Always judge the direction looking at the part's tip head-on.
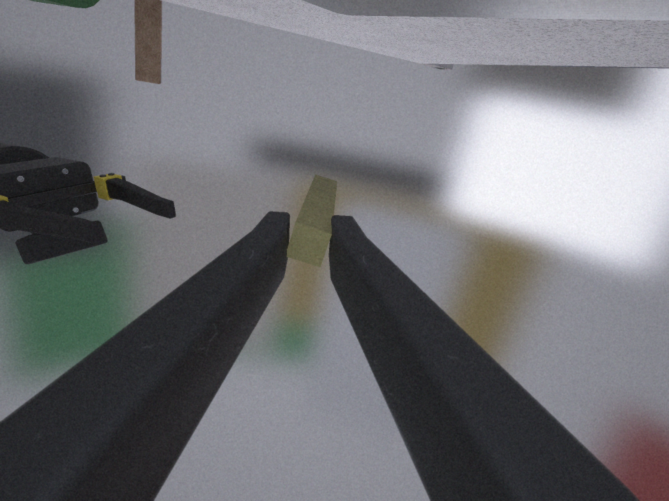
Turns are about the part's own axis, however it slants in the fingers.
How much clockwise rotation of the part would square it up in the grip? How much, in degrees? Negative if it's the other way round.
+14

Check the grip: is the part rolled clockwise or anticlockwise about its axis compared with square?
anticlockwise
